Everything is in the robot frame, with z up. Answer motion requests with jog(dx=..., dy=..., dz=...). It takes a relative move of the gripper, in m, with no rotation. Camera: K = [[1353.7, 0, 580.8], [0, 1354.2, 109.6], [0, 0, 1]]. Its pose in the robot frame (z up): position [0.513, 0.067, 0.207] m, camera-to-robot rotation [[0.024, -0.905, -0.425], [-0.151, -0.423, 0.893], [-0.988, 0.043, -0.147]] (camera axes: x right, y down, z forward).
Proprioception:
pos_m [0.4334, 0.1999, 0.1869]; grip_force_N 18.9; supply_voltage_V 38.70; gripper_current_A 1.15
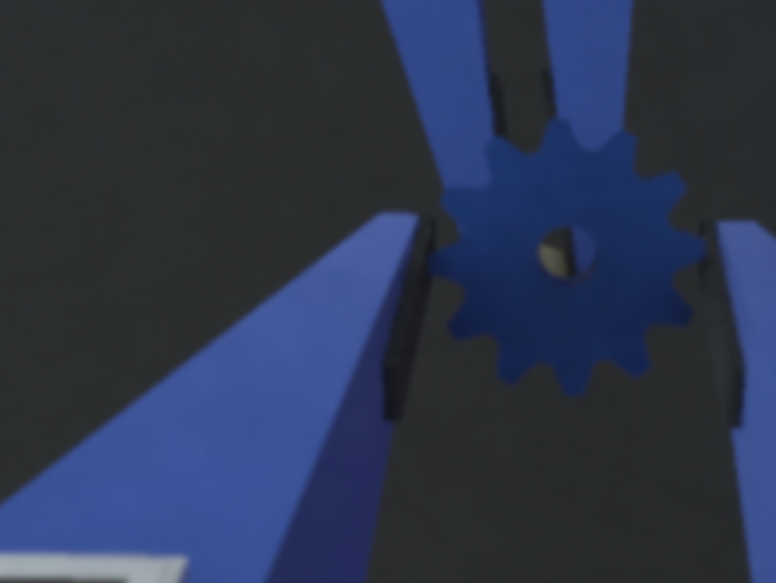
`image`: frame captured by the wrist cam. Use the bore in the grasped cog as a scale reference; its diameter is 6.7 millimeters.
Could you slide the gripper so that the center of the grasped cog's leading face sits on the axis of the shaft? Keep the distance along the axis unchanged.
jog(dx=-0.0019, dy=-0.0007, dz=0.0034)
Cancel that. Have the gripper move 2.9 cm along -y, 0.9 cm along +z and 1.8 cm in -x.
jog(dx=-0.0180, dy=-0.0290, dz=0.0090)
